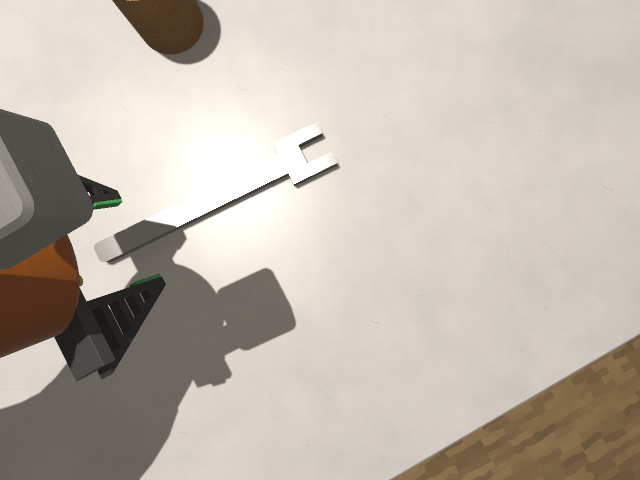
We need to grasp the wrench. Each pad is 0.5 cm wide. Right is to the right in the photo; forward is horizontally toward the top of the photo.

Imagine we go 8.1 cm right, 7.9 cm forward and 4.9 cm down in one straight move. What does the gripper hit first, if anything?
Nothing
